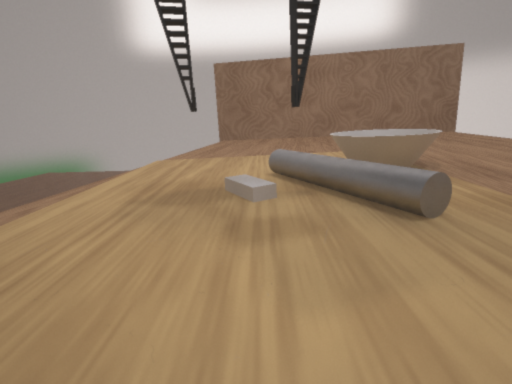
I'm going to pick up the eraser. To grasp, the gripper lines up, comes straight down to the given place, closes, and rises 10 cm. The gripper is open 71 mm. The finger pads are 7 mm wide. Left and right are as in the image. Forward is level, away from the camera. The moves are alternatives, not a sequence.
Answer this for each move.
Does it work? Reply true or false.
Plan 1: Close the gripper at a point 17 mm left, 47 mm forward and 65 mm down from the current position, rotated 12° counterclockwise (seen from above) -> true
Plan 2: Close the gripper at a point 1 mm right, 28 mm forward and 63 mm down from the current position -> true
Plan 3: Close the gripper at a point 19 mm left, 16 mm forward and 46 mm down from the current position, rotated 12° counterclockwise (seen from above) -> false
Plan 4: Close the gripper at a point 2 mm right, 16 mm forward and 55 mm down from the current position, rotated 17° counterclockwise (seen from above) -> false
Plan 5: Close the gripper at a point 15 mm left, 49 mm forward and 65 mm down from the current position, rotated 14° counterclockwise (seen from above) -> true
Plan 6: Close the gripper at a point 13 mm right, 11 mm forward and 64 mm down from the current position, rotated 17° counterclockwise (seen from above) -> true
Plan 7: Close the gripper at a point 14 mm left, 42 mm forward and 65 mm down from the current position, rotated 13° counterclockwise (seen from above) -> true
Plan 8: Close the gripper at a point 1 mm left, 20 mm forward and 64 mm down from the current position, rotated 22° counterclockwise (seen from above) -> true
